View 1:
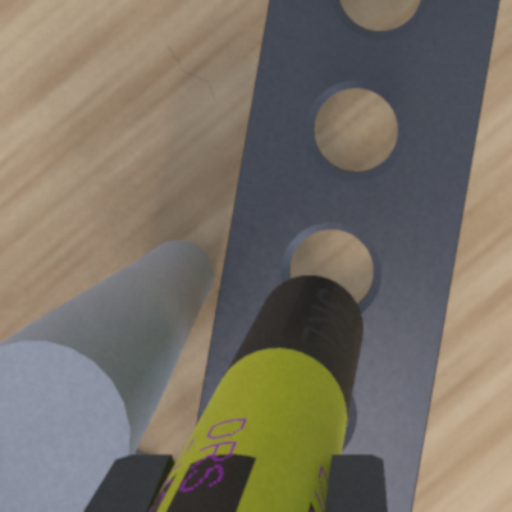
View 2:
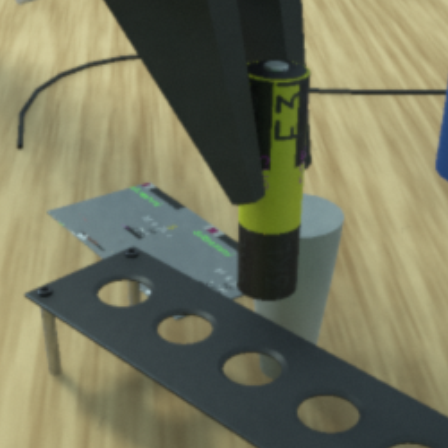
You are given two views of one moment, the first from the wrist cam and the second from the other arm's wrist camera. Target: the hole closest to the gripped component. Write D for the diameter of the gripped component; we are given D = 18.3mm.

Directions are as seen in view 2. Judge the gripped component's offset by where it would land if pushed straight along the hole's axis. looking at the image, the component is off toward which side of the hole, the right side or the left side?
the right side
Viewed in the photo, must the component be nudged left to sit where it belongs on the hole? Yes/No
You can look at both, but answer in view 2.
Yes
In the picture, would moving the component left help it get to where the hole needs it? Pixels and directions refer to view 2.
Yes
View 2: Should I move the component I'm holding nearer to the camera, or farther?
I should move it farther.
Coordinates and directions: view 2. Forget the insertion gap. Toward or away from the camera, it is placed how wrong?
Too much toward the camera
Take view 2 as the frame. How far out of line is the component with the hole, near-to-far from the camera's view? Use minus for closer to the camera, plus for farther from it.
-3.2 mm
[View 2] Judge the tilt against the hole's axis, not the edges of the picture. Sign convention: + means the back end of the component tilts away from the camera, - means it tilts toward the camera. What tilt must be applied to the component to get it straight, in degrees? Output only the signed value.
-2
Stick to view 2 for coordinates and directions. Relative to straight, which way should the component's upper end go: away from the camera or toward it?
Its upper end should go toward the camera.
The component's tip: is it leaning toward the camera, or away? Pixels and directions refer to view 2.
toward
